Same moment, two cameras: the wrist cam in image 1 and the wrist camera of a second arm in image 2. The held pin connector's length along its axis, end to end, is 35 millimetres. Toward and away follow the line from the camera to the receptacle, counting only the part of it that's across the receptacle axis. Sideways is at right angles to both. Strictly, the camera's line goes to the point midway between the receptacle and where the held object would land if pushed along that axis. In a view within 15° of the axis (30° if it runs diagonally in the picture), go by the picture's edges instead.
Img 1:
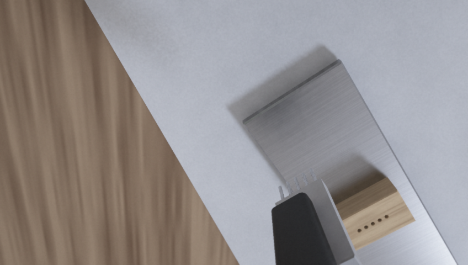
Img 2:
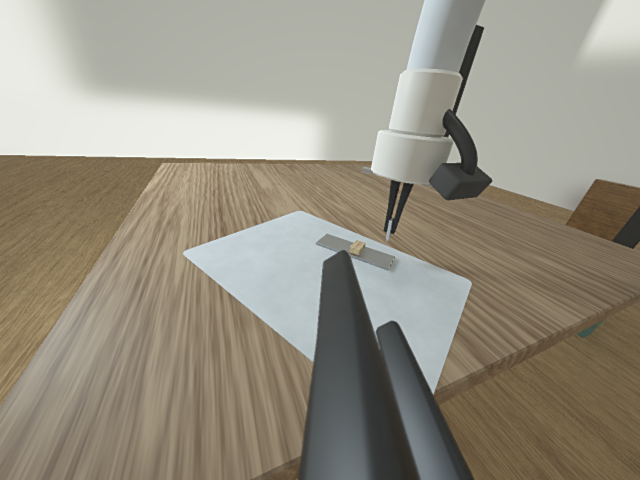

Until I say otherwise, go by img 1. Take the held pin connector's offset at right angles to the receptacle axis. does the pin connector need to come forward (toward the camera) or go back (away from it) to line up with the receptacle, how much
back, 35.4 mm
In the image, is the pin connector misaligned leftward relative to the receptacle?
Yes
